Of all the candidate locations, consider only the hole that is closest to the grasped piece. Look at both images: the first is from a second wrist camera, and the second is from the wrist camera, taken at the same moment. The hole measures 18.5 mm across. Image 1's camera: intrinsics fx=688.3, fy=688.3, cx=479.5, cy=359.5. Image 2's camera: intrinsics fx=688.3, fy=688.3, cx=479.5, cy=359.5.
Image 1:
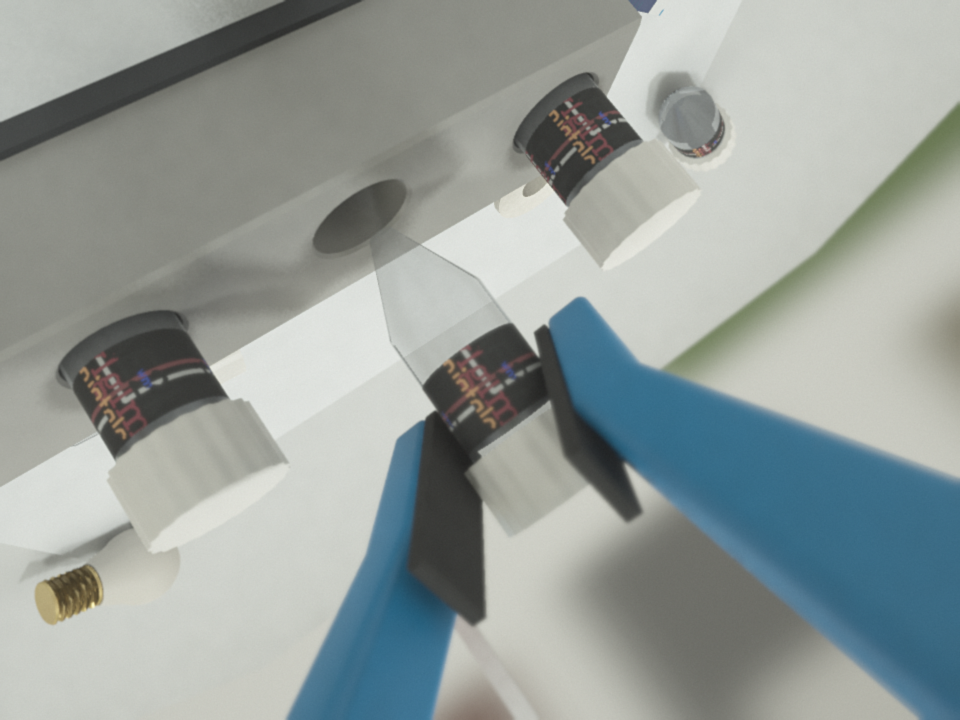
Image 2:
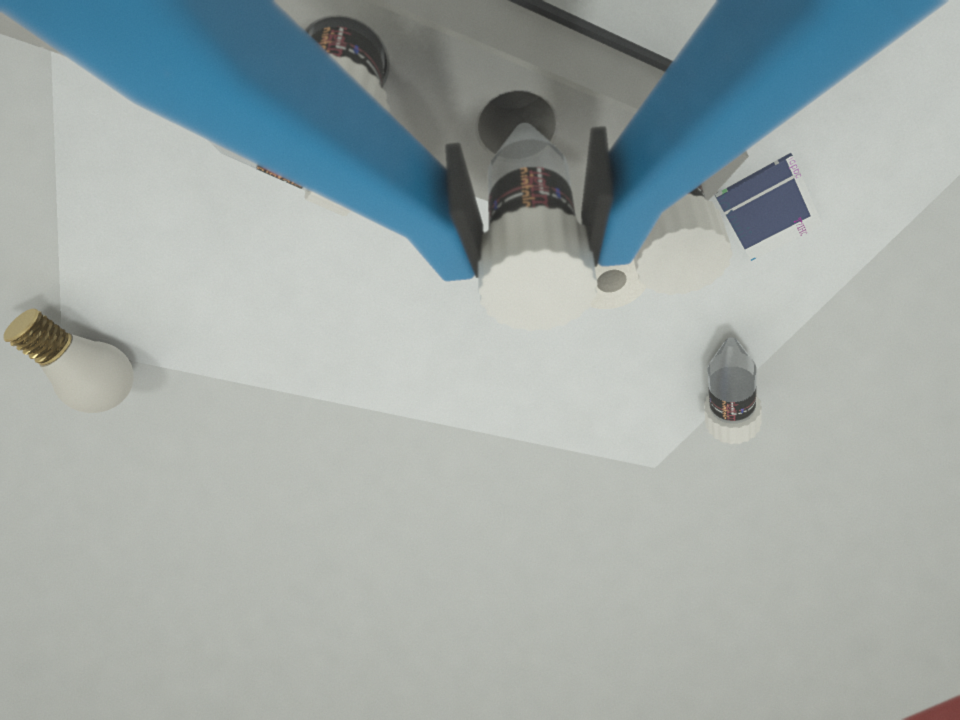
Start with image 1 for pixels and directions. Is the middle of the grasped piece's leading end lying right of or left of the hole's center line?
right
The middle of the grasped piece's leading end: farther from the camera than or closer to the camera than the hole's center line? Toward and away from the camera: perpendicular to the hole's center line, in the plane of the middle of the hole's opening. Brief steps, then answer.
Image 1: leading end at [381, 235], hole at [363, 220]
Image 2: leading end at [524, 131], hole at [517, 128]
Let g be the gap along the axis, d the offset away from image 1's camera, and s the offset to the right in image 1
s ≈ 0.9 mm
In image 1 it looks 3.6 mm out along the axis: 0.91 g + 0.41 d = 3.6
In image 2 it looks 0.8 mm out along the axis: 0.57 g + 0.8 d + 0.2 s = 0.8
Solving: g = 5.3 mm, d = -3.0 mm
Final answer: closer
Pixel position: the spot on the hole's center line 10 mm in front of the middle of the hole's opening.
[396, 266]
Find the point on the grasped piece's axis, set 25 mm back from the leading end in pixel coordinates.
[469, 358]
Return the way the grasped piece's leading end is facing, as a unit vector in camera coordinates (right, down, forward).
[-0.58, -0.80, 0.17]
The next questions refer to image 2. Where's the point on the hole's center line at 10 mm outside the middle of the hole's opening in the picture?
[518, 154]
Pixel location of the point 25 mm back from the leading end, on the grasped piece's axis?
[530, 202]
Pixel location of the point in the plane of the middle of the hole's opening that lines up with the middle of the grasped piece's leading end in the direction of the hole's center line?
[523, 117]
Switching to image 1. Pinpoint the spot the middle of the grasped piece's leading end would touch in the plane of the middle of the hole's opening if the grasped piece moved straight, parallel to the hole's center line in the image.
[363, 211]
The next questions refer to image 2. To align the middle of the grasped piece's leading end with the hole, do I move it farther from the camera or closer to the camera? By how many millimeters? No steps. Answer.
2.6 mm farther
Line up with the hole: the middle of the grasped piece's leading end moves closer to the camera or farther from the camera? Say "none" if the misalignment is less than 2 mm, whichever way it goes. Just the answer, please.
farther
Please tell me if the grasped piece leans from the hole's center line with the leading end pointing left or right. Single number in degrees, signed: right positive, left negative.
0
